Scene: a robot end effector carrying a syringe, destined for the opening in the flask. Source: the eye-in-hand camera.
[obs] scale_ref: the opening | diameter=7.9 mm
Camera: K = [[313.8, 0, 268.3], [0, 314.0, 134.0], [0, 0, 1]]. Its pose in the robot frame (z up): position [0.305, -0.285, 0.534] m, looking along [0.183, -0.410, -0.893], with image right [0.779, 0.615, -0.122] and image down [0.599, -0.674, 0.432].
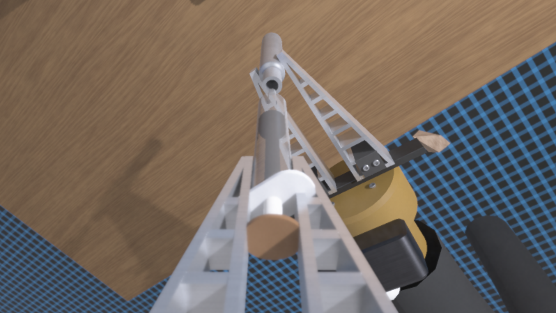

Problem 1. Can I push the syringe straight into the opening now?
Yes. It's lined up and straight, so guide it straight in.
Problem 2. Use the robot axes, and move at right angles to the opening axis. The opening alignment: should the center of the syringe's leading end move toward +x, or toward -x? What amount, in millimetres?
0.0 mm
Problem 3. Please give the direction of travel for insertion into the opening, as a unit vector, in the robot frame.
[-0.15, 0.00, -0.99]
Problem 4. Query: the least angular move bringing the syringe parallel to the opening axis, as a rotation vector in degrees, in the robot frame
[0, 0, 0]
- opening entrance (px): (272, 85)
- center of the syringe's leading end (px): (272, 91)
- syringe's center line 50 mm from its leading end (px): (272, 136)
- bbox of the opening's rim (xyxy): [265, 79, 278, 91]
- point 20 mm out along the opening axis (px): (272, 99)
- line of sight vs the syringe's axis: 23°
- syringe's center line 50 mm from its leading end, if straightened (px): (272, 136)
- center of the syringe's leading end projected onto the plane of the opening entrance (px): (272, 85)
